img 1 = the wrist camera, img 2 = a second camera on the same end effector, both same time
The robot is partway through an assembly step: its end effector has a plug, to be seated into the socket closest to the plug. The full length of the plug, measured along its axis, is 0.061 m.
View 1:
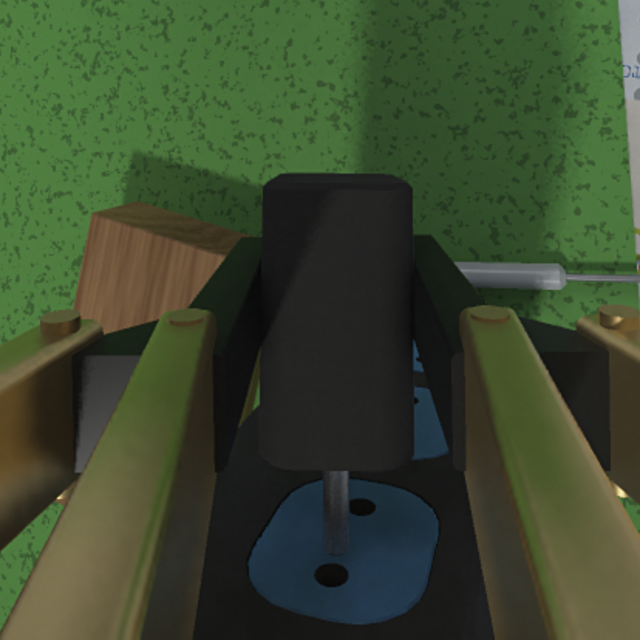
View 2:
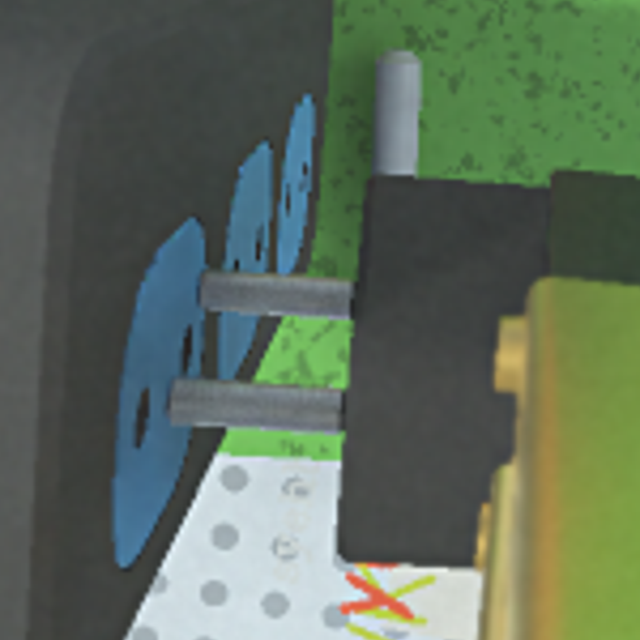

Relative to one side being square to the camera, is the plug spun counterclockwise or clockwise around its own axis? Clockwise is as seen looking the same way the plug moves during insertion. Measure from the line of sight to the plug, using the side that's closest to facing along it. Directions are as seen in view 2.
Counterclockwise

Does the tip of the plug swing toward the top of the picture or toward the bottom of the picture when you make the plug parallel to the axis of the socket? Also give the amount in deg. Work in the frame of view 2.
2 deg up

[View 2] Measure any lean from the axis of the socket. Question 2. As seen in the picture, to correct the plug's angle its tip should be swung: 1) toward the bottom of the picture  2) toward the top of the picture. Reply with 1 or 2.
2

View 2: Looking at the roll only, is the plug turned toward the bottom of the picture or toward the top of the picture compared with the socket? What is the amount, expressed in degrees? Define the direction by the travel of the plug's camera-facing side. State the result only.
17 deg down

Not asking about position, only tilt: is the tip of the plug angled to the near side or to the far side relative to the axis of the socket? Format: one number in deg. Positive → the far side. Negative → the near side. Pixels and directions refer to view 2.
-3

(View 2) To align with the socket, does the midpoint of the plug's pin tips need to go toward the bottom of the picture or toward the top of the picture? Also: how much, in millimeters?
4.2 mm down

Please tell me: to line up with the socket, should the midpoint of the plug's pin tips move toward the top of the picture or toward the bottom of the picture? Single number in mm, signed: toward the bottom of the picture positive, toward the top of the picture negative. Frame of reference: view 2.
4.2

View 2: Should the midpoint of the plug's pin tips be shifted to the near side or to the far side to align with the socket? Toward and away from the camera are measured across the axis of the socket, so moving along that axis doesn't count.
Near side

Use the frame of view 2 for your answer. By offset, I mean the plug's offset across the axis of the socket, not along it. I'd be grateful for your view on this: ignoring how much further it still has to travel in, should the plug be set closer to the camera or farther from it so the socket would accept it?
closer
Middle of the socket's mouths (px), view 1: (347, 538)
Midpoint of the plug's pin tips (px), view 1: (335, 518)
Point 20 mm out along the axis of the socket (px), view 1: (346, 420)
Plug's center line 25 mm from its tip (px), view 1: (336, 373)
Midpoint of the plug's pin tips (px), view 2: (184, 340)
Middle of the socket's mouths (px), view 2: (166, 382)
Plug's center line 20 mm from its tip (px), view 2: (384, 354)
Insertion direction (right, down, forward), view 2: [-1.00, -0.10, 0.00]
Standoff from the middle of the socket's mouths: 0.9 mm
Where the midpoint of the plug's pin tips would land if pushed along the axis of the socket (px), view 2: (175, 340)
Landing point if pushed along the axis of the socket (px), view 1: (335, 523)
